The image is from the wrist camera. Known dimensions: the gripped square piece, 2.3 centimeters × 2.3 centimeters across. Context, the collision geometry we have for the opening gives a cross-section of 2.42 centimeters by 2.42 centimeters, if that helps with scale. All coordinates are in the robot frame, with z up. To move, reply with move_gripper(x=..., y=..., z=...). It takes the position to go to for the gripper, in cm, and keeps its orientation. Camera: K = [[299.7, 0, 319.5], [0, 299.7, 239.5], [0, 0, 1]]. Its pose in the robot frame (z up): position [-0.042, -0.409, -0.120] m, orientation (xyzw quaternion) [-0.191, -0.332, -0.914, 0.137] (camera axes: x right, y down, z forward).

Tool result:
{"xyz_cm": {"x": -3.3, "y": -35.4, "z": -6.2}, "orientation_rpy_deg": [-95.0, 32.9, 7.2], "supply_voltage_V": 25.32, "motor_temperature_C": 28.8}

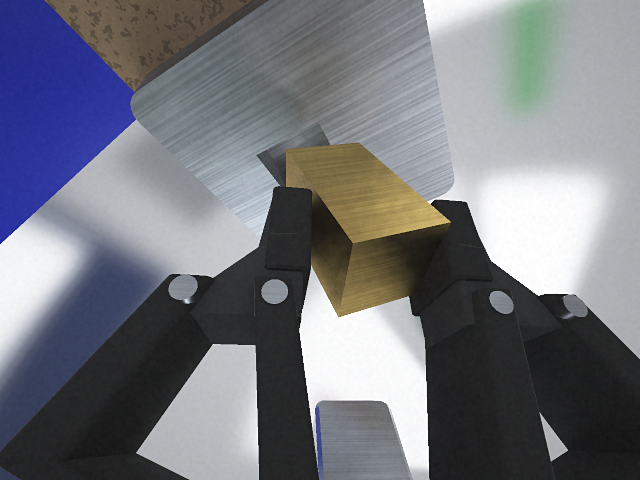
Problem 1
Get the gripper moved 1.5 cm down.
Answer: move_gripper(x=-3.3, y=-35.4, z=-7.7)
